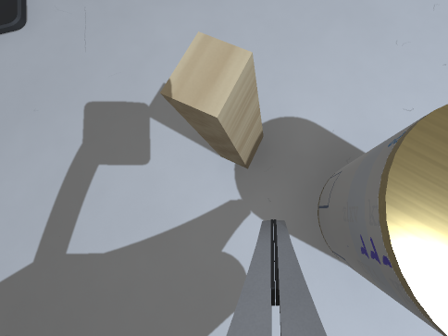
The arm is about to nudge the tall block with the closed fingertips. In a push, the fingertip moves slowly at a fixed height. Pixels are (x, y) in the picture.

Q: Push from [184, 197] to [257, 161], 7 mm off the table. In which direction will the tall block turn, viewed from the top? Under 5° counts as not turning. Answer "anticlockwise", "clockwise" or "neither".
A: anticlockwise
